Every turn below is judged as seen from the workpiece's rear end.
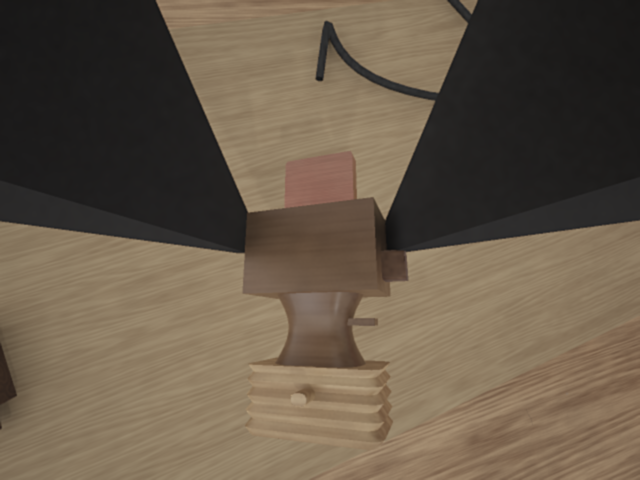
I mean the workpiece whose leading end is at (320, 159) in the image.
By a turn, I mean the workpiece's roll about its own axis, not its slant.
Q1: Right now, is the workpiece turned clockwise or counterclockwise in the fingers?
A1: counterclockwise
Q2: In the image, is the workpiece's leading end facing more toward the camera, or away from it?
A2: away
